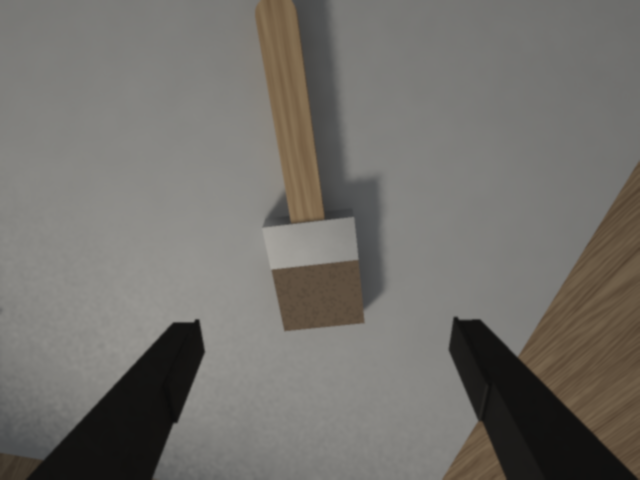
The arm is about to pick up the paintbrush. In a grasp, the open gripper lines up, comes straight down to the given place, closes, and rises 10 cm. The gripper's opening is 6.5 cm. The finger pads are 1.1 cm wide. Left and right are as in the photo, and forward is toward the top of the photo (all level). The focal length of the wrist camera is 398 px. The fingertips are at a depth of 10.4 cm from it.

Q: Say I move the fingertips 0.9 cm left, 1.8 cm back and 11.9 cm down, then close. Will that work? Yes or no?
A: Yes

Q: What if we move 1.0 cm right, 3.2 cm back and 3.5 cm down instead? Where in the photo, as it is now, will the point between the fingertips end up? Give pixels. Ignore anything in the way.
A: (351, 342)

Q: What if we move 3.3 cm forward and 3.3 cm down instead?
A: (326, 177)

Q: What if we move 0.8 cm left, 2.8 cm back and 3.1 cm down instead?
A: (301, 341)

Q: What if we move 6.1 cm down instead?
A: (325, 236)

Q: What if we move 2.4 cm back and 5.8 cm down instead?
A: (324, 291)

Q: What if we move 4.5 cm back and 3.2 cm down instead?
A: (324, 373)

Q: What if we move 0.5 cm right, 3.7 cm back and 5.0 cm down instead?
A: (336, 328)

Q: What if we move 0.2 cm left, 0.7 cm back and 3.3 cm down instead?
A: (319, 289)
